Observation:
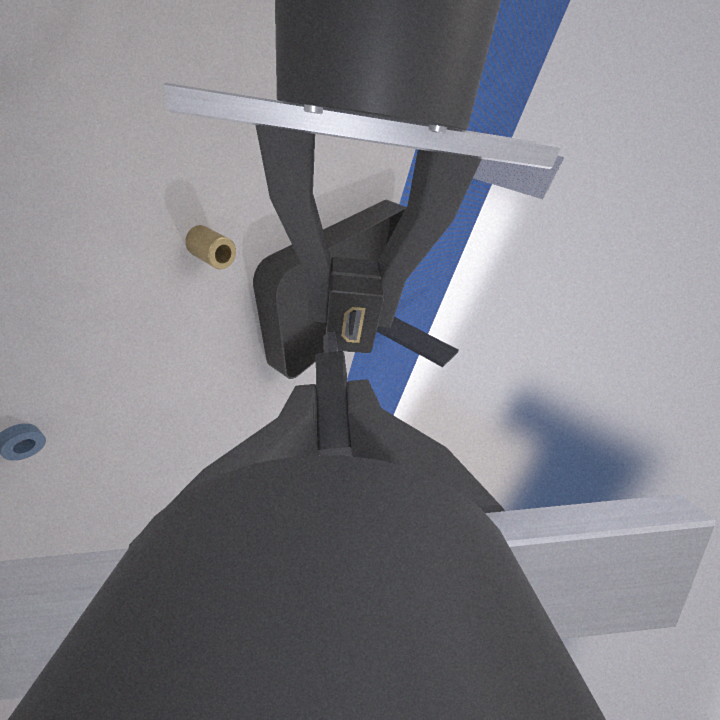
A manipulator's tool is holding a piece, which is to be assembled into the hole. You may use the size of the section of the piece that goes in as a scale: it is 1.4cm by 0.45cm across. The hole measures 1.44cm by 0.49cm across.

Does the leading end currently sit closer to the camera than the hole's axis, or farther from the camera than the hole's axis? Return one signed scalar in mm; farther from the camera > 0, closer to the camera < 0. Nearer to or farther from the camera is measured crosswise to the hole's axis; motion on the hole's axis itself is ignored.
5.9

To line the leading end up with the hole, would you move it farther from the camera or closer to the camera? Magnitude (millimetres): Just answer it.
closer, 5.9 mm

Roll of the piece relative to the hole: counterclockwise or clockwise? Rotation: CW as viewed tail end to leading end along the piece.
counterclockwise

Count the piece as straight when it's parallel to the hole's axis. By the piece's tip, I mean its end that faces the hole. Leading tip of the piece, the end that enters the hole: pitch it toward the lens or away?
Away

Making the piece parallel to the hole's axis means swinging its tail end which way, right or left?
left

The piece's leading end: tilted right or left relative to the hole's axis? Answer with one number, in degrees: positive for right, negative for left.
-4

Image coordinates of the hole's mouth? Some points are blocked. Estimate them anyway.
(352,325)

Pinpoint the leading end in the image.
(330,343)

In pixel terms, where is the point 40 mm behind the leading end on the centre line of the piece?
(336,449)

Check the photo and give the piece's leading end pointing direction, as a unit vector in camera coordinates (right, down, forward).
[-0.09, -0.85, 0.52]

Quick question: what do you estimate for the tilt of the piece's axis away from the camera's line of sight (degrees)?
54 degrees

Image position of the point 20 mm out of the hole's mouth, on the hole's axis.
(353,366)

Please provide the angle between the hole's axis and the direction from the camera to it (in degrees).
41 degrees

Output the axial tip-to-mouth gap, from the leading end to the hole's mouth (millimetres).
3.2 mm

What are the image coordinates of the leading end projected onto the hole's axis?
(352,331)

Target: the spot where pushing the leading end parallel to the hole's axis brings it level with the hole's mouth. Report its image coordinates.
(331,337)

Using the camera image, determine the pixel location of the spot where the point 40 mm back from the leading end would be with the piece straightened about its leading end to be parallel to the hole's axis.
(327,439)
